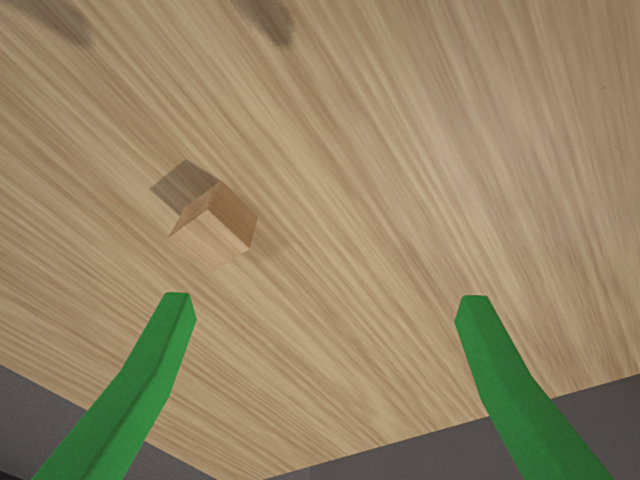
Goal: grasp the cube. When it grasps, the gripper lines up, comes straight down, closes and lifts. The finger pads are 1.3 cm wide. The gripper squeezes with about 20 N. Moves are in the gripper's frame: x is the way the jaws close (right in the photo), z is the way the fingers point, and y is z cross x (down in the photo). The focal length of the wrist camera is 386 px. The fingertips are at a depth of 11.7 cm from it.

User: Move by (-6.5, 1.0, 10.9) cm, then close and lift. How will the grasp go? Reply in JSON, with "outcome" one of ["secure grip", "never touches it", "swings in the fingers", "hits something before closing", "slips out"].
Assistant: {"outcome": "never touches it"}

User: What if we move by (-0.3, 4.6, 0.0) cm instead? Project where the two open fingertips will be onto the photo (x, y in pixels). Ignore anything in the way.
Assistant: (211, 392) and (424, 395)

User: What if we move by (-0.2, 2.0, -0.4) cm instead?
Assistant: (196, 359) and (442, 362)
